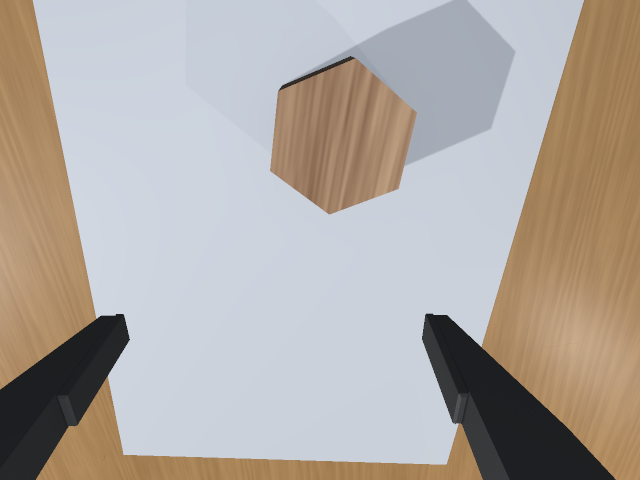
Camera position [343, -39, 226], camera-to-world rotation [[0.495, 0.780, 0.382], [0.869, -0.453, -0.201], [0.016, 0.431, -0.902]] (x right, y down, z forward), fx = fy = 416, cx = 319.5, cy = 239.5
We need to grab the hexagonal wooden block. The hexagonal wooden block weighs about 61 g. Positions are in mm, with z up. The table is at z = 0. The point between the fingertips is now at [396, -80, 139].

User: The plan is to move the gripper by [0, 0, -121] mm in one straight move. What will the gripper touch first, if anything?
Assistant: The hexagonal wooden block

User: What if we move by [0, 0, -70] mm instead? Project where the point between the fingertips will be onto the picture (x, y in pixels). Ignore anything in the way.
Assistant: [289, 220]

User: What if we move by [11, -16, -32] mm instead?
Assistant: [261, 310]

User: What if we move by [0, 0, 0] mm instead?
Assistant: [276, 325]

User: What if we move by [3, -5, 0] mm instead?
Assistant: [266, 339]

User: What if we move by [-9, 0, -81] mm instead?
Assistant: [279, 192]

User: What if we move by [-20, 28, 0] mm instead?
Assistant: [334, 210]

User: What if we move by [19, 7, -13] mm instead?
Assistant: [333, 336]
